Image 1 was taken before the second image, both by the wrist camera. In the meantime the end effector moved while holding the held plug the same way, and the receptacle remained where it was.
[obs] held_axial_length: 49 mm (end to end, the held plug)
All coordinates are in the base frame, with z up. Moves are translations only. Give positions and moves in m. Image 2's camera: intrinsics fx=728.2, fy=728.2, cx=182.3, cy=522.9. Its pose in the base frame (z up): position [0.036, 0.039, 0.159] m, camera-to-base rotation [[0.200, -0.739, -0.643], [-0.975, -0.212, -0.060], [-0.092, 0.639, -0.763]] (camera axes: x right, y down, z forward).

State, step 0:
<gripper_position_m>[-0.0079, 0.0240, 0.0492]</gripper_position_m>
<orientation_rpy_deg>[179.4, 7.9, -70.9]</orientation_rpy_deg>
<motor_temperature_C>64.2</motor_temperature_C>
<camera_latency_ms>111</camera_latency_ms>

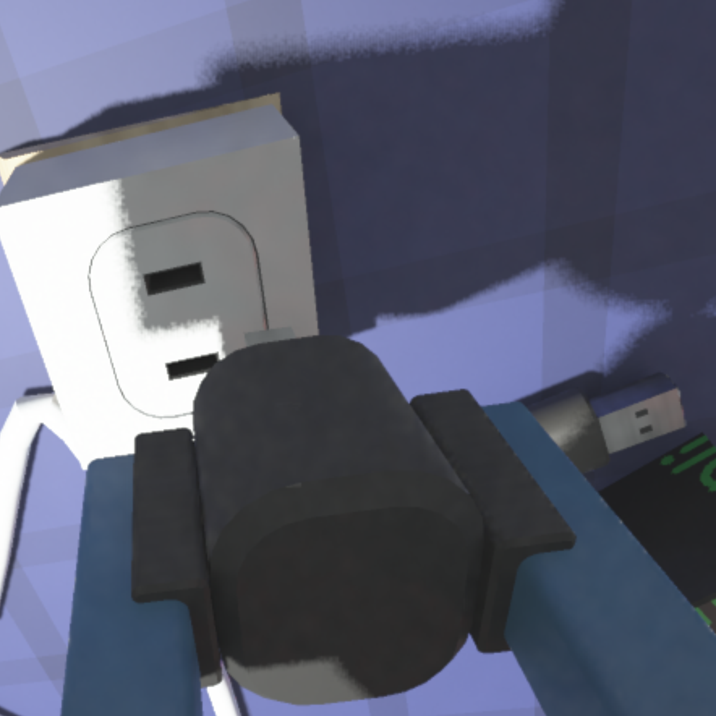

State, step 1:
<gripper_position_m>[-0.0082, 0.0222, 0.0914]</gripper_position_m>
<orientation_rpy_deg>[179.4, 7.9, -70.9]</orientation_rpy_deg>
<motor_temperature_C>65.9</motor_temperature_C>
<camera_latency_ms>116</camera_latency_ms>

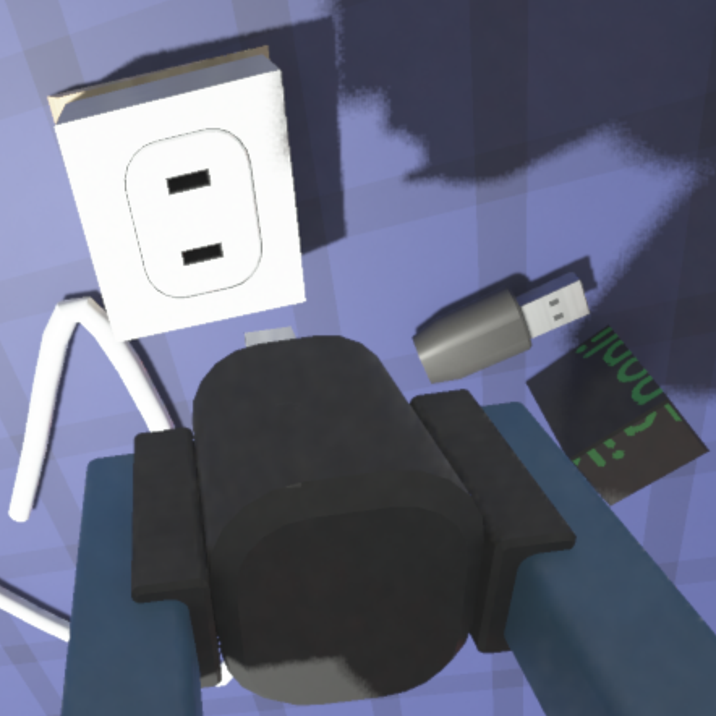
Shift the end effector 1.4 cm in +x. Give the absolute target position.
[0.0058, 0.0222, 0.0914]
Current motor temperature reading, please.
65.9 C
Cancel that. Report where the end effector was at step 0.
[-0.0079, 0.0240, 0.0492]
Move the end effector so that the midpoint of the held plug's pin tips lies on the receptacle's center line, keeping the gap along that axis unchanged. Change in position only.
[0.0073, 0.0096, 0.0008]
